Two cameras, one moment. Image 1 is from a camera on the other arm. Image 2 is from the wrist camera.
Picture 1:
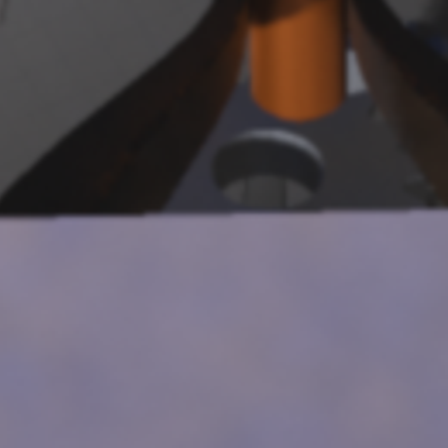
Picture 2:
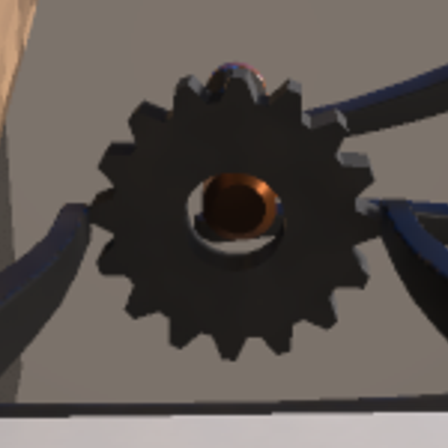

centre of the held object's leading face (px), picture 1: (267, 168)
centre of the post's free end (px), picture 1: (300, 100)
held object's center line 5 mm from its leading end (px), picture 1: (267, 196)
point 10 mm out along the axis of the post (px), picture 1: (301, 162)
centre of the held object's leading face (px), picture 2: (236, 206)
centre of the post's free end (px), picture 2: (239, 209)
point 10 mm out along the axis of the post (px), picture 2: (239, 230)
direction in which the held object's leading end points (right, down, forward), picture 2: [0.06, -0.17, 0.98]
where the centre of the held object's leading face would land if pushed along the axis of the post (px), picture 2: (235, 182)
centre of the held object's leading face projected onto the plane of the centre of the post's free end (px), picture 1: (265, 99)
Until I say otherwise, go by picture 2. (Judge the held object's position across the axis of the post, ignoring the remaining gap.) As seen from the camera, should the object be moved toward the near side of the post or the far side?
far
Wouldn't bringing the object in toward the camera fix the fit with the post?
No
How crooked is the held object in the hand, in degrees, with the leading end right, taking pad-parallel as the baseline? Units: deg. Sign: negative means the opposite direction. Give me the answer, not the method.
3.5
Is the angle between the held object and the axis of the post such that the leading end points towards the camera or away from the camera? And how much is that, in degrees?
away, 3.0°
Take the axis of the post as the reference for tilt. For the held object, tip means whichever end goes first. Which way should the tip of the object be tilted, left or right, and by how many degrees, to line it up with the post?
Left, 3.5 degrees
